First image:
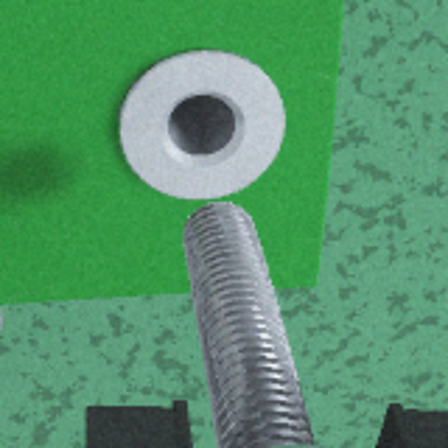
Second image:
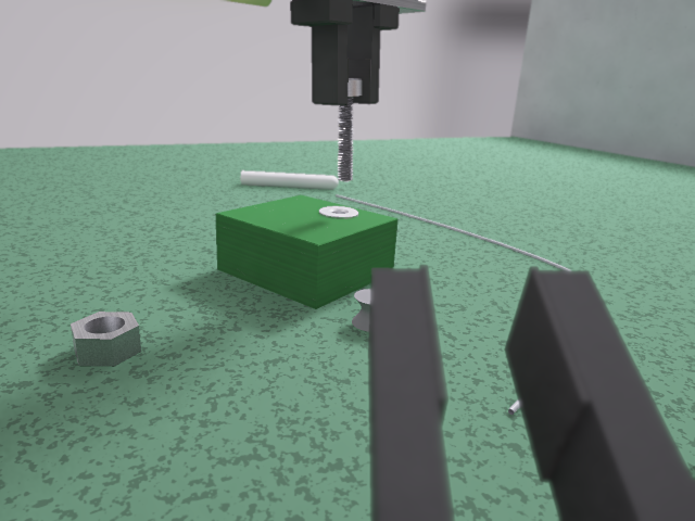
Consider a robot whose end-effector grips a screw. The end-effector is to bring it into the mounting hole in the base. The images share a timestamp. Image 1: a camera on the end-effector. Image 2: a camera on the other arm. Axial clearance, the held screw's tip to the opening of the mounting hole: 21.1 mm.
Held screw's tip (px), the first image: (218, 231)
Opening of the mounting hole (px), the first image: (202, 129)
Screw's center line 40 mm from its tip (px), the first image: (264, 437)
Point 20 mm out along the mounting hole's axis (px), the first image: (223, 198)
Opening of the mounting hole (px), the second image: (338, 211)
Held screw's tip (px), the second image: (345, 180)
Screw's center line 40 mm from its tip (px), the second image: (345, 114)
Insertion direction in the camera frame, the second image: [-0.05, 0.94, 0.34]
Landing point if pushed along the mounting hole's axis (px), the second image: (343, 212)
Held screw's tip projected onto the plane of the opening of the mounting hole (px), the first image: (197, 156)
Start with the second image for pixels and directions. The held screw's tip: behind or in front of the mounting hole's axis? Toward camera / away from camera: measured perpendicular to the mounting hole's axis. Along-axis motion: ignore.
In front
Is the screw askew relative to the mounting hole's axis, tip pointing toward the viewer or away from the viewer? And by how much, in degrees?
0 deg
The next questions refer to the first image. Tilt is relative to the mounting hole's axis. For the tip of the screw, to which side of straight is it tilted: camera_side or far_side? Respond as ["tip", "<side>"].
["tip", "far_side"]
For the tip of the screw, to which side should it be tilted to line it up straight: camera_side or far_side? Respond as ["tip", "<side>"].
["tip", "camera_side"]
